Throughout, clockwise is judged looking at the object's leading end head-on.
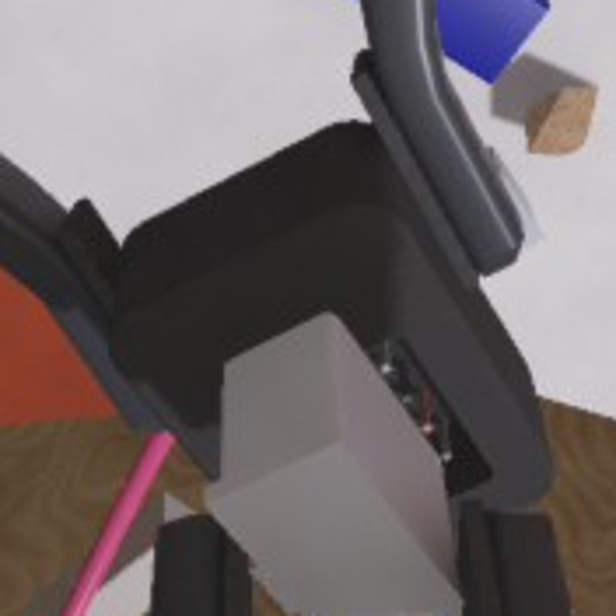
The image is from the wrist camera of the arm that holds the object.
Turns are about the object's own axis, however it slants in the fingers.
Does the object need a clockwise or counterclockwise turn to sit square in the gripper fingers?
counterclockwise
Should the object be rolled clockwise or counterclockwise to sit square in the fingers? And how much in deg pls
counterclockwise, 31°
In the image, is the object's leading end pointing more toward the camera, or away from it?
away
